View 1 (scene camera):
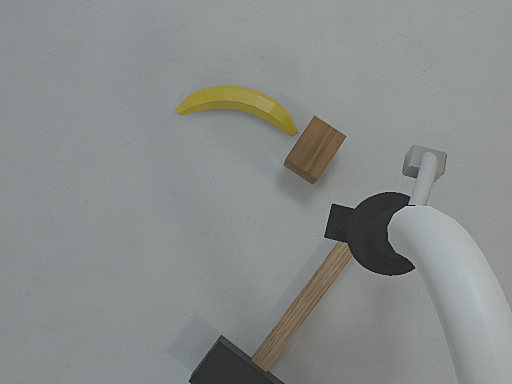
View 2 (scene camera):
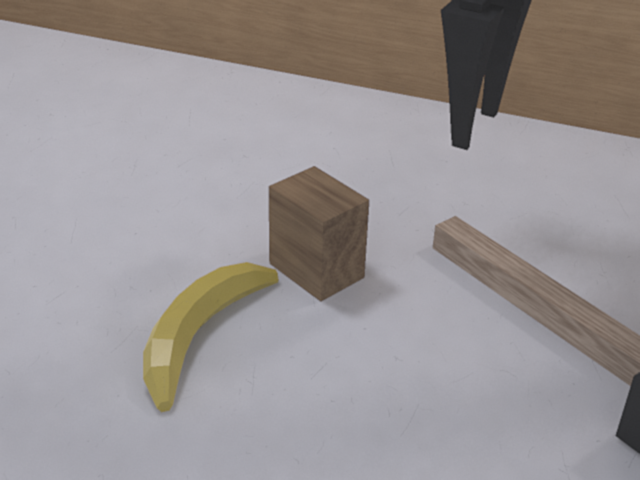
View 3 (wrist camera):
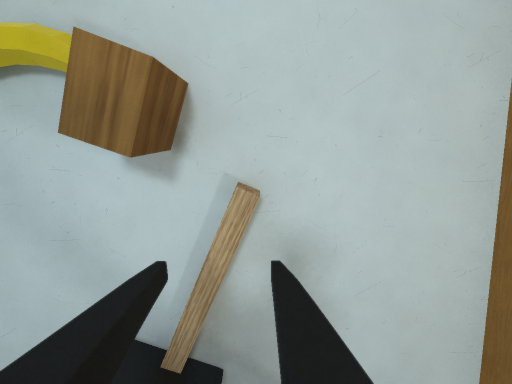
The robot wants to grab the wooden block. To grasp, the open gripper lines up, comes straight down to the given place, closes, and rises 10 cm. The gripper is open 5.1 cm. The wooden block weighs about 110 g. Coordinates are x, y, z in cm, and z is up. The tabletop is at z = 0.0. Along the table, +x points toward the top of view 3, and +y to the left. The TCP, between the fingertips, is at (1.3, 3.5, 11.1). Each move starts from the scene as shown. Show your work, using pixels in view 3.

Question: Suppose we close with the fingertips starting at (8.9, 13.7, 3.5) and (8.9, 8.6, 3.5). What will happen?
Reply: Open fingertips: (90, 117) and (160, 117)
Their height above the table: 3.5 cm
Way in: a finger hits the wooden block at (138, 121).
Answer: A finger hits the wooden block on the way in.

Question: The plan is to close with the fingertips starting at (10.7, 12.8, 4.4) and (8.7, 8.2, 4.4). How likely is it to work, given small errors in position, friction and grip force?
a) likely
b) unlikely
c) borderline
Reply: Open fingertips: (90, 88) and (163, 120)
Their height above the table: 4.4 cm
Way in: clear.
The fingers overlap it by 2.6 cm from their tips.
Width at the pads: 4.4 cm
Once gripped, the pads press on it head-on.
Weight: about 110 g
Center of mass: (134, 103), 0.2 cm horizontally from the middle of where it's gripped
The pads can hold that.
Answer: a

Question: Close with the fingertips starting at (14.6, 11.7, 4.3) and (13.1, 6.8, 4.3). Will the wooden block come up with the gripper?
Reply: Open fingertips: (99, 23) and (178, 48)
Their height above the table: 4.3 cm
Way in: clear.
Between the pads: nothing. They close 0.6 cm to the side of it.
Answer: No.
